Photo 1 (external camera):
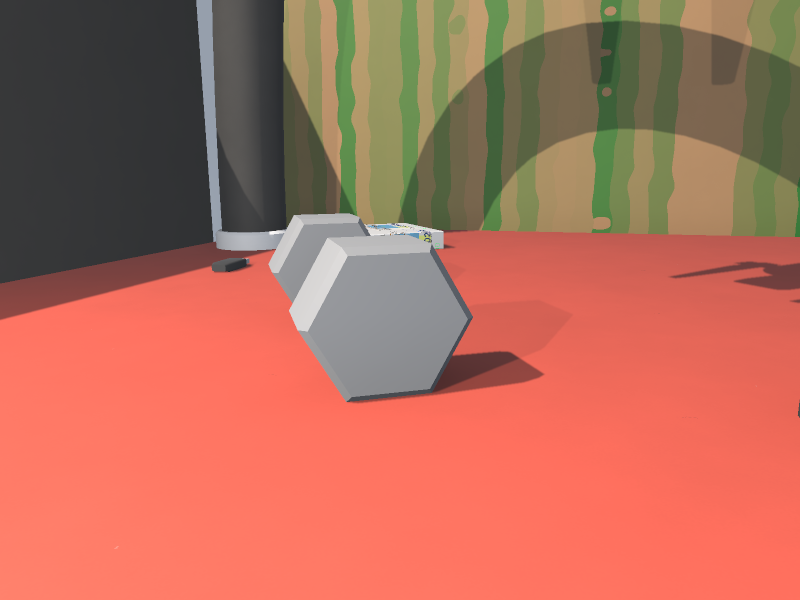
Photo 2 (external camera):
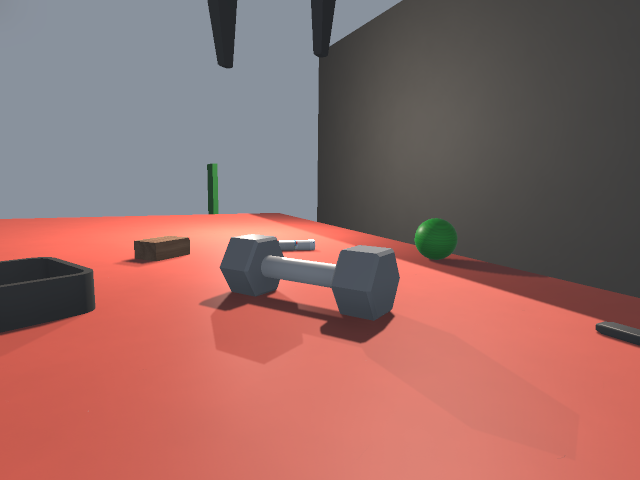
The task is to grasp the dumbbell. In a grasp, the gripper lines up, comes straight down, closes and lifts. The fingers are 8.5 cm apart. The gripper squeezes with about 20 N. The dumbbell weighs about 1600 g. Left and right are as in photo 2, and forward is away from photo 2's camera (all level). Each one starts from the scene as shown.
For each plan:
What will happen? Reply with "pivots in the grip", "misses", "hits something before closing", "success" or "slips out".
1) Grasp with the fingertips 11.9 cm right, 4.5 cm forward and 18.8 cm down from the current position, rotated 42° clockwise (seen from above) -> slips out
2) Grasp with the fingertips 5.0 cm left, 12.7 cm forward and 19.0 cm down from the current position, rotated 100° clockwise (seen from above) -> slips out
